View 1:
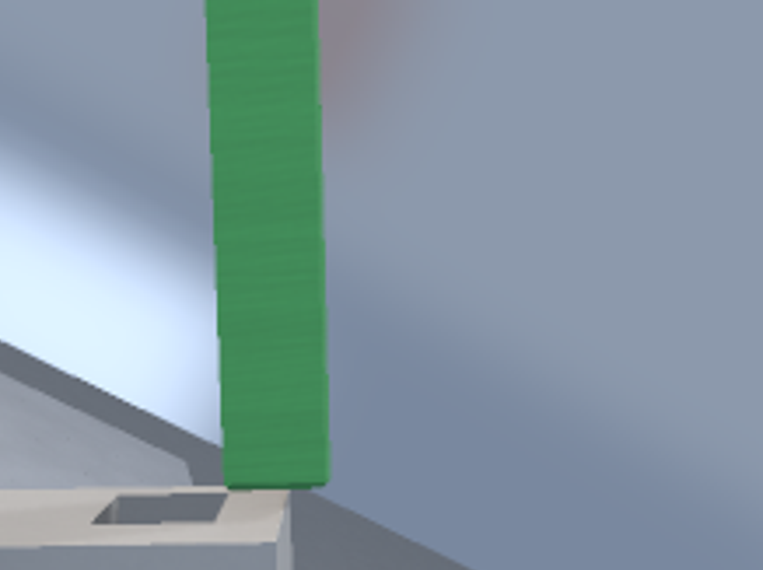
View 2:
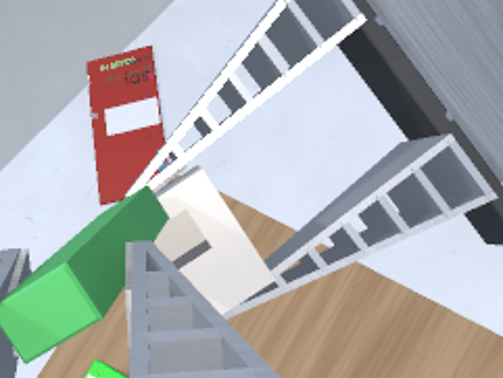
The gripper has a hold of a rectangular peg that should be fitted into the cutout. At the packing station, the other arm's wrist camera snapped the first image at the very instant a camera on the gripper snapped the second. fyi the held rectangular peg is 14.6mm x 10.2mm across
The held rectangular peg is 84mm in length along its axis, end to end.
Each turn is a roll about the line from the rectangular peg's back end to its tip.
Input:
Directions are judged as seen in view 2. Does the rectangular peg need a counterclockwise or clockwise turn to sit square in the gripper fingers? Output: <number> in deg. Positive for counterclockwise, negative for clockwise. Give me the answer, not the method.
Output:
-30
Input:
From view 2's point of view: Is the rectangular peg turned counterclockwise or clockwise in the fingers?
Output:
counterclockwise
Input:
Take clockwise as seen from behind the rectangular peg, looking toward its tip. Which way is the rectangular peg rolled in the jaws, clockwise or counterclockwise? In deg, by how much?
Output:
counterclockwise, 30°
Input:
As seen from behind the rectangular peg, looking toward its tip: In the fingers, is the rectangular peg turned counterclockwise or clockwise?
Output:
counterclockwise
